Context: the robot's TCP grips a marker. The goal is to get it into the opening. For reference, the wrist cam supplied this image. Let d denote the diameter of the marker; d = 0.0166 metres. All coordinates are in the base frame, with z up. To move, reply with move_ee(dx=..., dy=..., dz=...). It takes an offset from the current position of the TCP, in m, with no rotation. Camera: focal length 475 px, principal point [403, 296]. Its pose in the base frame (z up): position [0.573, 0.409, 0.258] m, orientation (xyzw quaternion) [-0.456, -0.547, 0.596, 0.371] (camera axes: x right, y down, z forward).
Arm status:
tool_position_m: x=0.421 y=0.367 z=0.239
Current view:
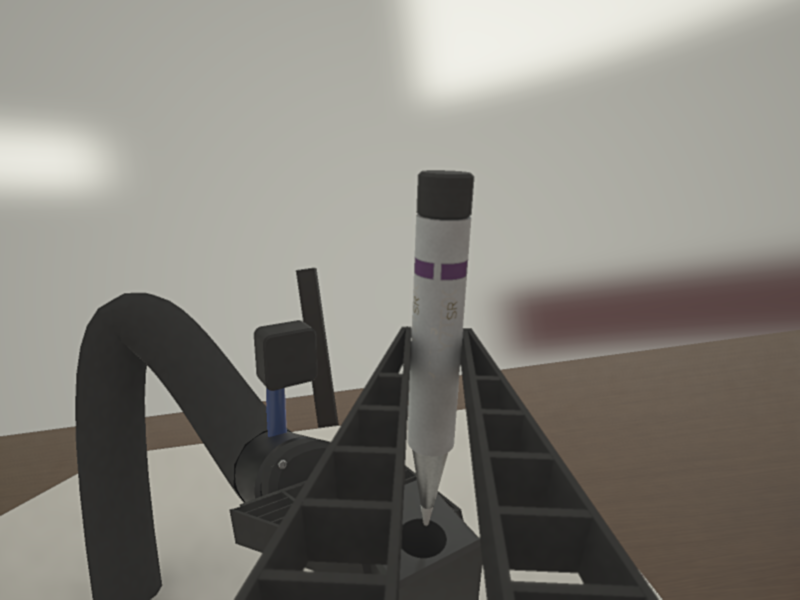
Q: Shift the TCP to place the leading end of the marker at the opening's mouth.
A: move_ee(dx=-0.002, dy=-0.003, dz=-0.007)
